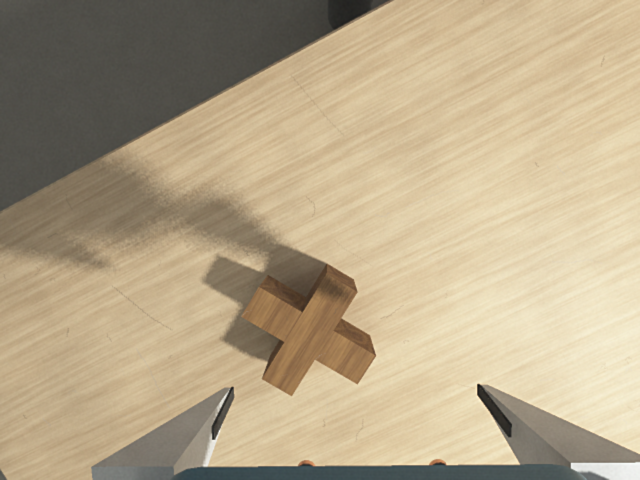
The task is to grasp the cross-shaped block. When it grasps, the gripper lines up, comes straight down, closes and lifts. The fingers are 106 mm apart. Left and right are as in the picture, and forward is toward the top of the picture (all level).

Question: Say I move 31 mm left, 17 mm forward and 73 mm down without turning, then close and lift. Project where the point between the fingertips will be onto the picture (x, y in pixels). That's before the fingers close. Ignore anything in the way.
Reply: (297, 303)

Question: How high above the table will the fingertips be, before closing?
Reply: 22 mm

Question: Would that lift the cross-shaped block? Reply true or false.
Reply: true

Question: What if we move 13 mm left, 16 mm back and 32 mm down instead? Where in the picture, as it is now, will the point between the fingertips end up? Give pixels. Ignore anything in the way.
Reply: (325, 387)

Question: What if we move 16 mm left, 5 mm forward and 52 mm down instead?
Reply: (320, 336)

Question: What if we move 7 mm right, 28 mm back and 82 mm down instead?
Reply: (355, 366)

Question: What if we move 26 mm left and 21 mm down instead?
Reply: (299, 368)

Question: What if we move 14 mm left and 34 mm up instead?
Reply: (321, 439)

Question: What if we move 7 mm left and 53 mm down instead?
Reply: (335, 344)

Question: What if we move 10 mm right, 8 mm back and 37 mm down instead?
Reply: (367, 370)
